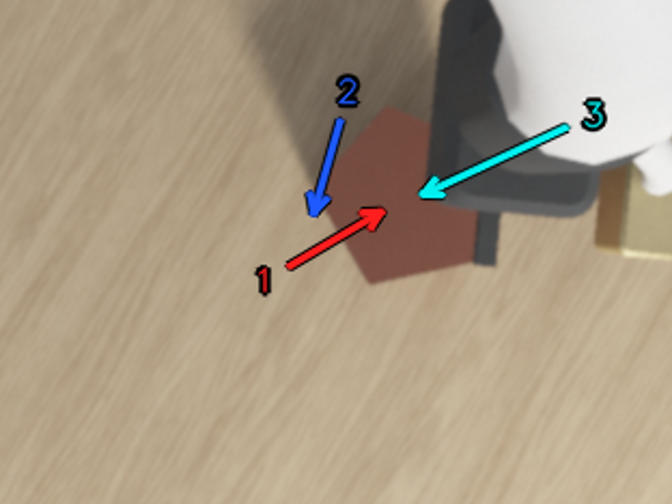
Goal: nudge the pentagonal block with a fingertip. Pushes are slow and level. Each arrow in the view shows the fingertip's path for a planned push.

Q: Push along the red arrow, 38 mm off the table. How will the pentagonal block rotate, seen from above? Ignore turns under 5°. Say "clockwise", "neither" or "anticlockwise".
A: neither
